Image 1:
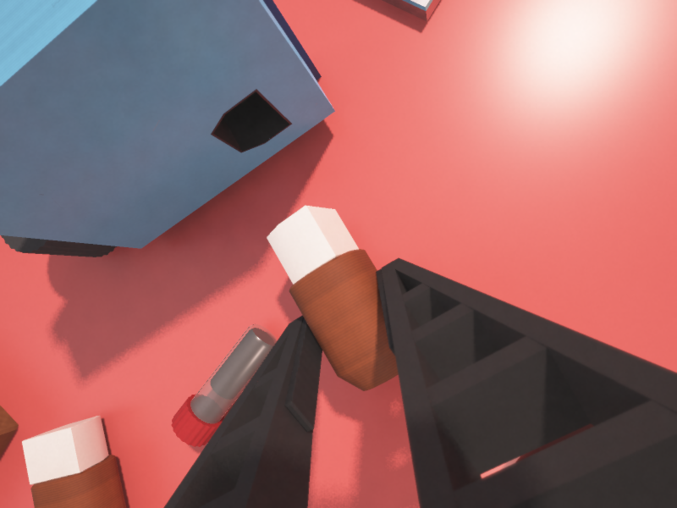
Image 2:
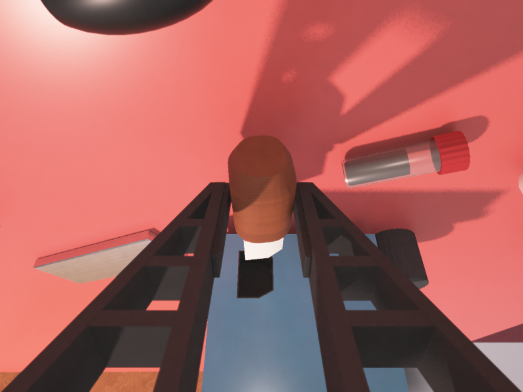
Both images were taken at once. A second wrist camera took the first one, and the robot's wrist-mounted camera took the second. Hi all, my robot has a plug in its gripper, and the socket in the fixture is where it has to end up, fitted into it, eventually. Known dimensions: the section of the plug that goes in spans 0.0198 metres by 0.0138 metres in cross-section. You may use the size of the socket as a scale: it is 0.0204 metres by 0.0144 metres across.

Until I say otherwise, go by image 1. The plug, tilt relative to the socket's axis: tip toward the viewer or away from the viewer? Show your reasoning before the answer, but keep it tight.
If it were straight, the plug would be seen about 73° from end-on
It's seen about 77° from end-on
Its back end leans 77 - 73 = 4° away from the viewer, so its tip points toward the viewer
Answer: toward

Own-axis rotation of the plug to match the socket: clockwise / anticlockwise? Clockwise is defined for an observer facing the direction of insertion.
clockwise

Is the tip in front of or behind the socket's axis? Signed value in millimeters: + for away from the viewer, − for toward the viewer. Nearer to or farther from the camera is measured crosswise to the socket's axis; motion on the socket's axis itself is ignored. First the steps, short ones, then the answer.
Image 1: tip at [300, 222], socket at [251, 126]
Image 2: tip at [261, 234], socket at [255, 273]
Let g be the gap along the axis, d the offset away from image 1's camera, and s the offset to the right in image 1
s ≈ -1.2 mm
In image 1 it looks 25.4 mm out along the axis: 0.86 g + 0.51 d = 25.4
In image 2 it looks 14.2 mm out along the axis: 0.34 g + 0.9 d + 0.27 s = 14.2
Solving: g = 25.7 mm, d = 6.4 mm
Answer: 6.4

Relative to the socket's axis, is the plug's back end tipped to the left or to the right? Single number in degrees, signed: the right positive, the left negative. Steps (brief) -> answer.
Tip at [300, 222]
30 mm back along its center line: [360, 325]
If it were straight, that would be at [359, 327]
The difference has a component of 1.7 px to the right
At about 4.14 px/mm, that's 1.7 / 4.14 = 0.4 mm
Its back end leans asin(0.4 / 30) = 1° that way, so its tip points to the left
Answer: 1

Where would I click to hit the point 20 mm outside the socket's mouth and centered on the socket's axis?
[288, 192]

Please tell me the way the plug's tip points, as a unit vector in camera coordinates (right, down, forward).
[-0.51, -0.85, 0.12]

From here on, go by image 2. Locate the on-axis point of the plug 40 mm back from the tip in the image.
[261, 162]

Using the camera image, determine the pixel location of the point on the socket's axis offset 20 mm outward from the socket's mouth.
[254, 255]

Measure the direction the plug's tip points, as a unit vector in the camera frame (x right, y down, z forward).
[0.00, 0.60, 0.80]

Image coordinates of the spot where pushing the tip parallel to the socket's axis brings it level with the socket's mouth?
[261, 260]

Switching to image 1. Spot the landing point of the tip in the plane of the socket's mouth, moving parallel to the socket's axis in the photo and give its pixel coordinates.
[253, 139]

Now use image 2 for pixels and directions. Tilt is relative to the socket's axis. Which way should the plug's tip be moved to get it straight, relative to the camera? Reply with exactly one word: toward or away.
away
